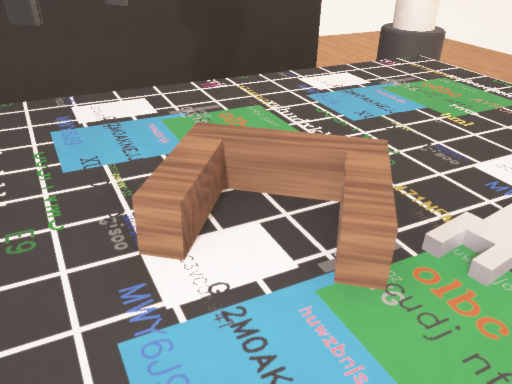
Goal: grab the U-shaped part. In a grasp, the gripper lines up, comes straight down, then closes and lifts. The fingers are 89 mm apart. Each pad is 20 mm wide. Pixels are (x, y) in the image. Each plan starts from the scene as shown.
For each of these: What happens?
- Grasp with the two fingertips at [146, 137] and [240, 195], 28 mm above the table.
It's held firmly, and lifts cleanly.
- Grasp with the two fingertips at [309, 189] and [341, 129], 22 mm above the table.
It's held firmly, and lifts cleanly.
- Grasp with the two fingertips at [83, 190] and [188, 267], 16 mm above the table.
It slips out as the fingers close.
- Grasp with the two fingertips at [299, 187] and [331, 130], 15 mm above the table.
It's held firmly, and lifts cleanly.
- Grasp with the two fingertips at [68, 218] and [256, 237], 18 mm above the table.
It's held firmly, and lifts cleanly.
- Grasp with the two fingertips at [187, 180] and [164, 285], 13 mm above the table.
A finger hits the U-shaped part on the way in.
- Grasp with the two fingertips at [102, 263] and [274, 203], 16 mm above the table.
It slips out as the fingers close.
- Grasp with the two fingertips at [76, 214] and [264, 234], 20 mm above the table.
It's held firmly, and lifts cleanly.
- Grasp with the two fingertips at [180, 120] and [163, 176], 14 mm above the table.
A finger hits the U-shaped part on the way in.
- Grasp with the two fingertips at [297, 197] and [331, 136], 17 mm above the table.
It's held firmly, and lifts cleanly.
